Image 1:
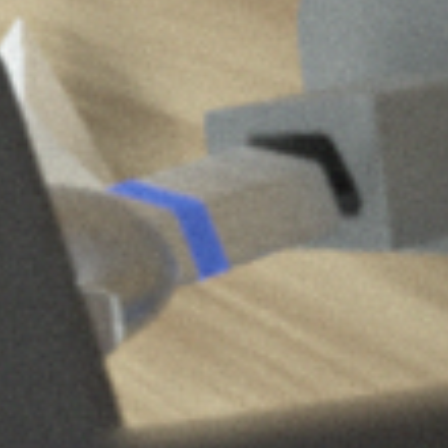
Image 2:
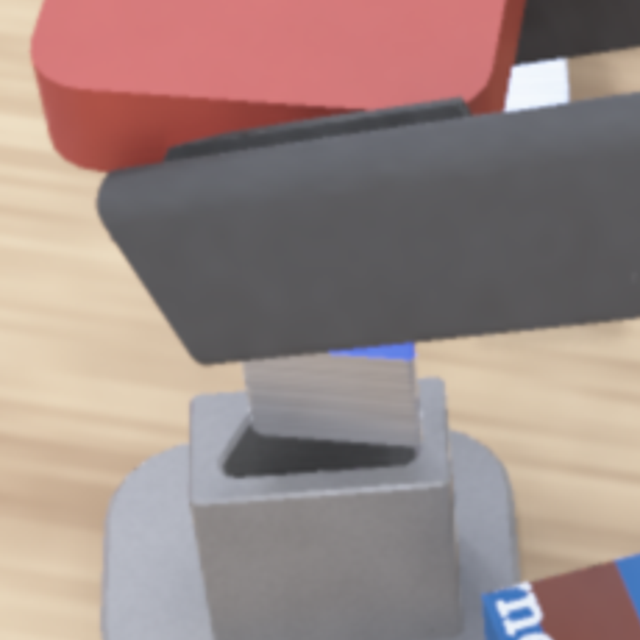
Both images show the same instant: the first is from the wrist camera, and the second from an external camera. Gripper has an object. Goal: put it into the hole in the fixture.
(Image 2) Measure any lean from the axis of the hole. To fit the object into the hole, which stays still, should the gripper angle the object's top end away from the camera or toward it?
Angle the top end 5 degrees away from the camera.
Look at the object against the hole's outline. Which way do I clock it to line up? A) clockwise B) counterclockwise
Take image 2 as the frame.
B
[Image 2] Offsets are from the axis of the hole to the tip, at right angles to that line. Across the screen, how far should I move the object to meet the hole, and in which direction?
3 mm to the left
